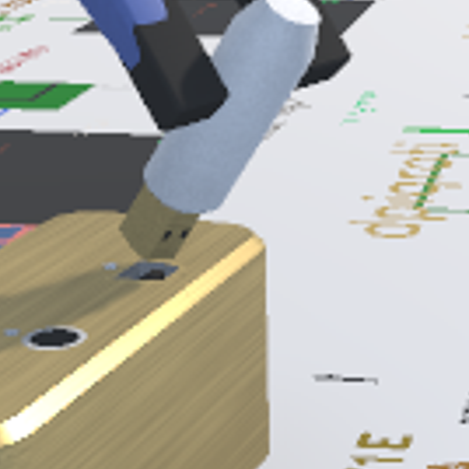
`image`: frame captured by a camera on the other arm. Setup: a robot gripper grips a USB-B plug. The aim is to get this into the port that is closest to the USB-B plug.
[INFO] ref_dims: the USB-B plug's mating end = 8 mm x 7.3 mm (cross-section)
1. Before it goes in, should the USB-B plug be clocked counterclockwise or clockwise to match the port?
counterclockwise
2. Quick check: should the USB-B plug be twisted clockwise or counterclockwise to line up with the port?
counterclockwise
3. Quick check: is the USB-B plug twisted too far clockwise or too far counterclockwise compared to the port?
clockwise
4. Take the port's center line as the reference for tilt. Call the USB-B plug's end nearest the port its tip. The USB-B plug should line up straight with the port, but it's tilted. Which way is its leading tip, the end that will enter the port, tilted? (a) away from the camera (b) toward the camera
a
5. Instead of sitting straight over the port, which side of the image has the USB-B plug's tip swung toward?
Left
